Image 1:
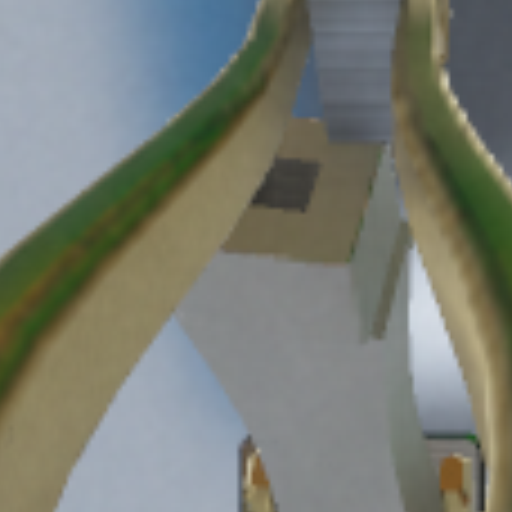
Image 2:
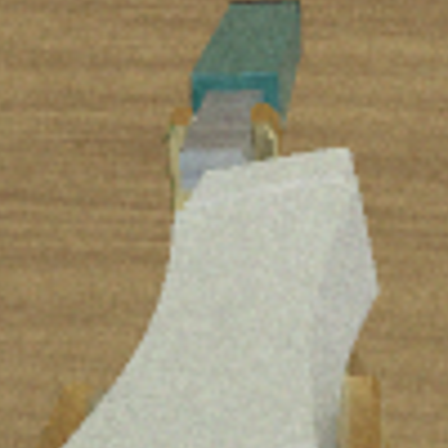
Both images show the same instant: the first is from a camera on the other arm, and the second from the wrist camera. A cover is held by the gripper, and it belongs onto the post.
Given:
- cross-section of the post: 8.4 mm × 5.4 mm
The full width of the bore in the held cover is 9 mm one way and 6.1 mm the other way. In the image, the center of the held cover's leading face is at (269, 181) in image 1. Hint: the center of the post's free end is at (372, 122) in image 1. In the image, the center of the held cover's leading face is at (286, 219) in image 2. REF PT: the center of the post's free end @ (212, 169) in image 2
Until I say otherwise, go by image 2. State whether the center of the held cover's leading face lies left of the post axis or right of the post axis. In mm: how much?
right, 11.2 mm
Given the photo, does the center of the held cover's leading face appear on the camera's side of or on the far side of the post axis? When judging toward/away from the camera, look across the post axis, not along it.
far side
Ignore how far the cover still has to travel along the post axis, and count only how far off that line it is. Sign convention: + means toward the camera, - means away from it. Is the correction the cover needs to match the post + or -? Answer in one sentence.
The correction is +.
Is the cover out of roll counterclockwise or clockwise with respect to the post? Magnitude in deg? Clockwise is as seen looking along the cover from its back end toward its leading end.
counterclockwise, 9.2°
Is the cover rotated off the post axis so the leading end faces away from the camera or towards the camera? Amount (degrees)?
away, 0.6°
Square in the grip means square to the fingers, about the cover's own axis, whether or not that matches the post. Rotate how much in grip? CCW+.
-9.1°
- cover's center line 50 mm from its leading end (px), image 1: (339, 435)
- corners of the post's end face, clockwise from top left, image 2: (179, 151), (242, 148), (244, 188), (181, 190)
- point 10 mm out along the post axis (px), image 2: (203, 192)
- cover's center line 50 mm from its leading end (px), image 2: (243, 365)
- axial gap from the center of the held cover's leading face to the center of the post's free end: 0.6 mm
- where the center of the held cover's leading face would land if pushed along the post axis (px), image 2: (287, 218)
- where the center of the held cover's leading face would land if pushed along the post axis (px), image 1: (268, 177)
